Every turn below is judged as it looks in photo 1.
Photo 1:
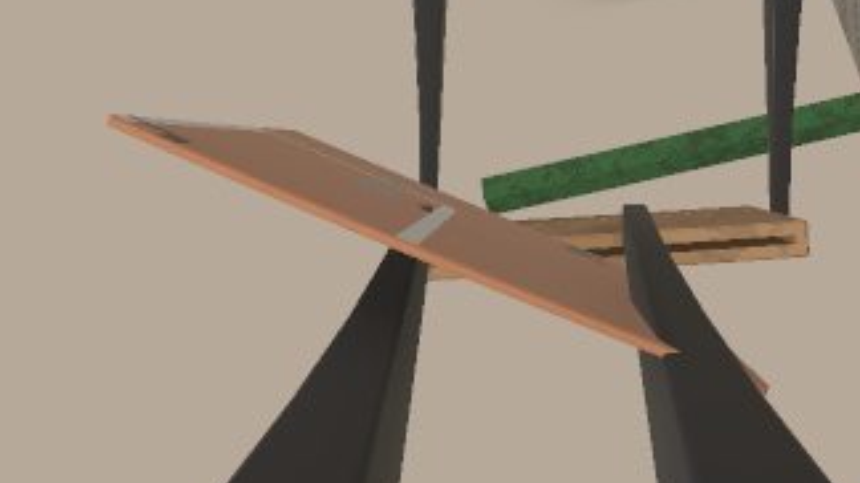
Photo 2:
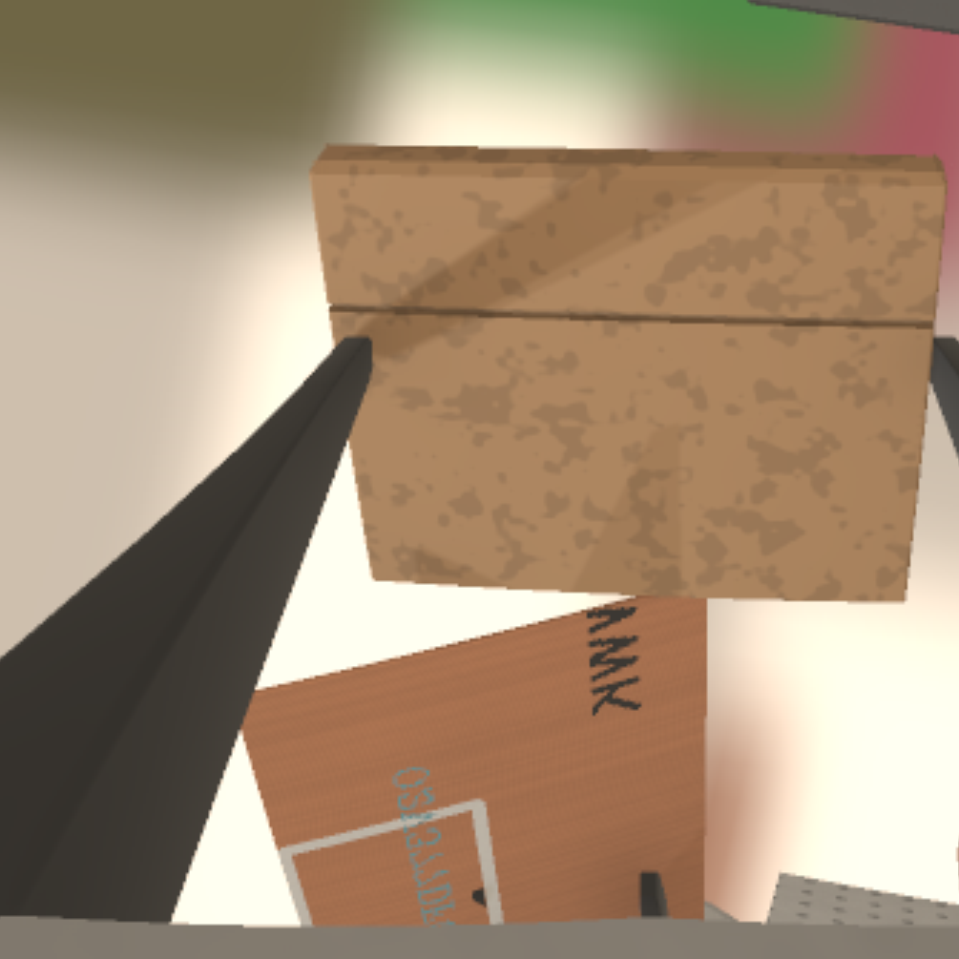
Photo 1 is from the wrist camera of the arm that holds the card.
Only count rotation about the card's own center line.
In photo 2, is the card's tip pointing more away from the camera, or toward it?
toward
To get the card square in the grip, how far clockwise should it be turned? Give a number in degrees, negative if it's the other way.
-23
